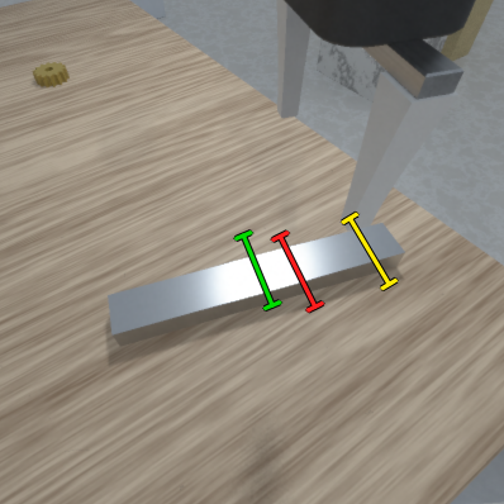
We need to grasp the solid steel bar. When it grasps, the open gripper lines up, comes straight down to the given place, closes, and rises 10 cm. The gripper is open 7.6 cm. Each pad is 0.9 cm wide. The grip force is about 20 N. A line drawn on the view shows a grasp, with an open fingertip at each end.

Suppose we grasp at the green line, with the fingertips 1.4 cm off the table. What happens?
It's held firmly, and lifts cleanly.
